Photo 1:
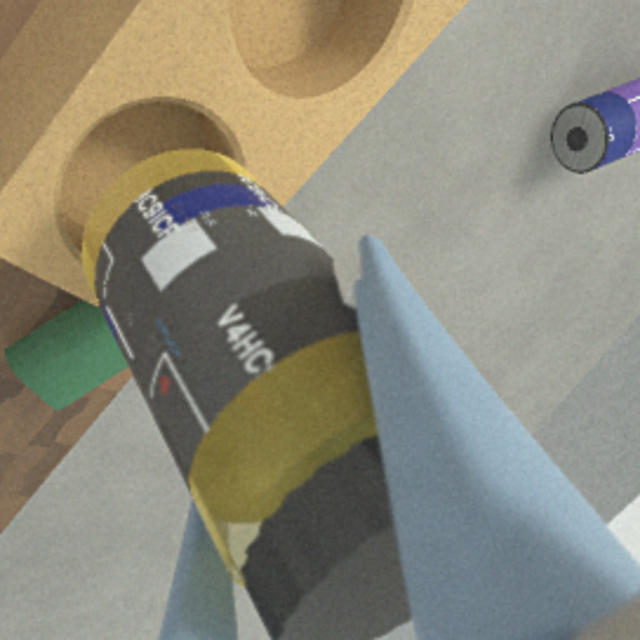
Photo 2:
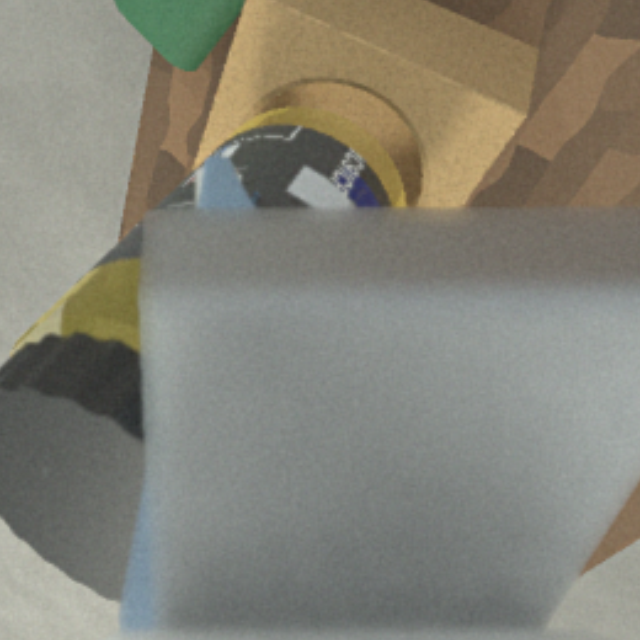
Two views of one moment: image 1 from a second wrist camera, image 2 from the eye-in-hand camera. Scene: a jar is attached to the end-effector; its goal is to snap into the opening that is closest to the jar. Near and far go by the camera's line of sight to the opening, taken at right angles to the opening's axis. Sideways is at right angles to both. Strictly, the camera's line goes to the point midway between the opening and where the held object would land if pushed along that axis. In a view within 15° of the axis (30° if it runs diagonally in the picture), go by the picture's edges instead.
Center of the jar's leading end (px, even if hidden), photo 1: (175, 240)
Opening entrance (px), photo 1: (156, 200)
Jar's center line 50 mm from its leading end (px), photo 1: (262, 363)
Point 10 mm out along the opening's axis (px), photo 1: (169, 218)
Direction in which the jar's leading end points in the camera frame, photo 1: [-0.43, -0.65, 0.63]
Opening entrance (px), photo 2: (322, 180)
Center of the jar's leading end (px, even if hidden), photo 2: (304, 202)
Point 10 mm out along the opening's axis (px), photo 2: (311, 196)
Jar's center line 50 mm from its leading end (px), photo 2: (227, 313)
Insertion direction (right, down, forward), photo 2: [0.45, -0.57, 0.69]
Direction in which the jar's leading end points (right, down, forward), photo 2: [0.45, -0.57, 0.69]
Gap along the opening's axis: 0.0180 m
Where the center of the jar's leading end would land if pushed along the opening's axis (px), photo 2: (324, 174)
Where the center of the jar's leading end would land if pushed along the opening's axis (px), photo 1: (152, 206)
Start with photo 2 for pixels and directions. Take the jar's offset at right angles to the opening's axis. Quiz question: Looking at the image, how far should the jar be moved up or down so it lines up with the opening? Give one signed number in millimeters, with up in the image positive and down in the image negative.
-2.1 mm
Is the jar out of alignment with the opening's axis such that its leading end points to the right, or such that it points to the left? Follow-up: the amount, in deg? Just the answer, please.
0°
